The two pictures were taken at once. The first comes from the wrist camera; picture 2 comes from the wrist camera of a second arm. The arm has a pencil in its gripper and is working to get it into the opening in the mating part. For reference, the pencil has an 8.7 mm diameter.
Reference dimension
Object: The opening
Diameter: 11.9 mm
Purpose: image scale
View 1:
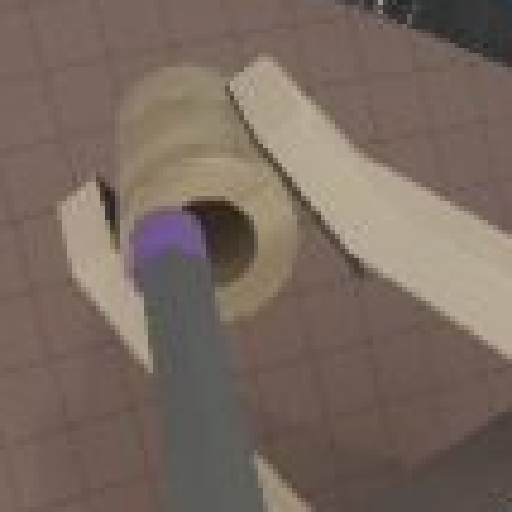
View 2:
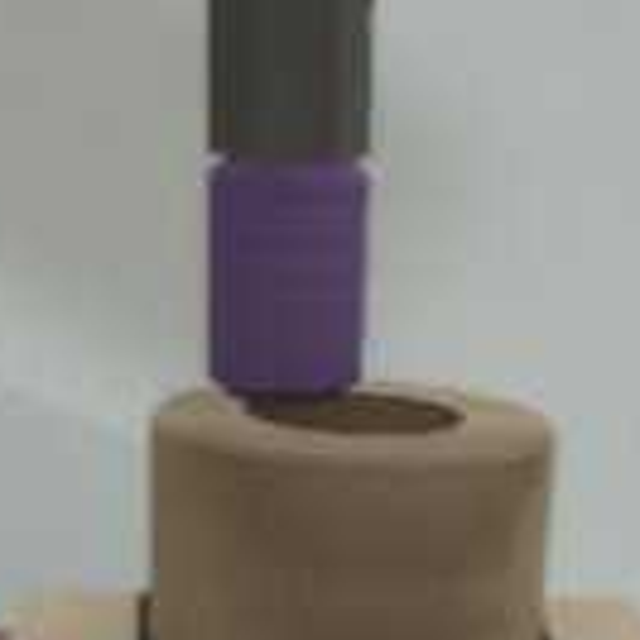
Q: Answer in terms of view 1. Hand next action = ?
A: Swing the pencil's tail end 3° to the near side, pivoting on its leading end. Shift the pencil 5.0 mm right and 1.8 mm to the far side. Then guide it straight in.

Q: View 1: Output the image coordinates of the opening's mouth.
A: (208,243)

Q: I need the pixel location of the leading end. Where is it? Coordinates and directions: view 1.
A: (165,237)

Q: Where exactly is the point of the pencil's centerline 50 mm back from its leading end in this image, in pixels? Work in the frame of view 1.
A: (202,427)

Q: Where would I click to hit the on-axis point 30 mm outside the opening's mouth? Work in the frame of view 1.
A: (226,332)

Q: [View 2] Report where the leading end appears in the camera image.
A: (283,390)

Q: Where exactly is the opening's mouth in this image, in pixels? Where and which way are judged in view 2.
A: (354,411)

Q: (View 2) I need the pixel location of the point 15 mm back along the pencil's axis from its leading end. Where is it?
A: (289,124)

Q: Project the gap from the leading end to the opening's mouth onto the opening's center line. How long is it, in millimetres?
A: 0.3 mm

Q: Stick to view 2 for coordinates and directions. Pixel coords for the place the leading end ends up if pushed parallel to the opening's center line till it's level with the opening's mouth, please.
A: (283,396)

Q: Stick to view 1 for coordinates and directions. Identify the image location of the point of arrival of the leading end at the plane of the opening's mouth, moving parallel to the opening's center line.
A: (165,236)
